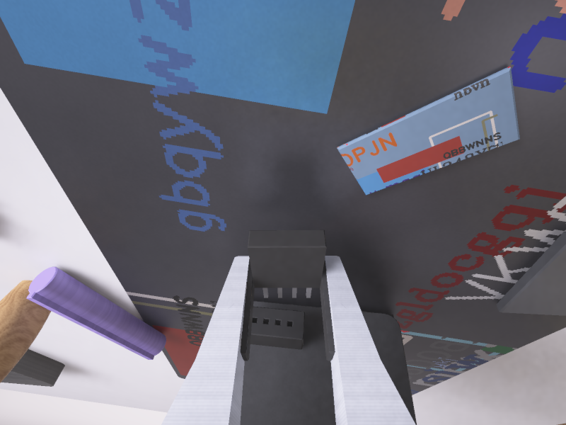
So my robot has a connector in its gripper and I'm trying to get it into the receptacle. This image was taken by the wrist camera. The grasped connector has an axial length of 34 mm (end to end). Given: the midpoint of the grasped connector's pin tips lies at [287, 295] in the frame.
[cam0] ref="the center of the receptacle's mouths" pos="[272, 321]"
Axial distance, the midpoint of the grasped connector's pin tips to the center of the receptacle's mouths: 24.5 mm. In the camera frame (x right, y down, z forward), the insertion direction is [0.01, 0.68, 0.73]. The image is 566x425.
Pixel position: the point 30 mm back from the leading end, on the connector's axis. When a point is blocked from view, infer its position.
[286, 246]
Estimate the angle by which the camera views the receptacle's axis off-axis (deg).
22°
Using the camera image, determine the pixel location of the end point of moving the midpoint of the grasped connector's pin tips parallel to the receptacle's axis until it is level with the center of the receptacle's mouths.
[287, 322]
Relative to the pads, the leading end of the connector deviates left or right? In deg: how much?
0°
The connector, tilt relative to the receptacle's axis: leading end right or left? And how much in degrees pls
0°
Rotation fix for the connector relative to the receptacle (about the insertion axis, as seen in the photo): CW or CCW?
CW
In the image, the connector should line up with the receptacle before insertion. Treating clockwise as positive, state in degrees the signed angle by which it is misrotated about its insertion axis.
-6°
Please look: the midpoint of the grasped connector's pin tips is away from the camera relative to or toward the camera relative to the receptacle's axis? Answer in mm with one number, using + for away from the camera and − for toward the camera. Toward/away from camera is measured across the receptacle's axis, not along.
-1.0
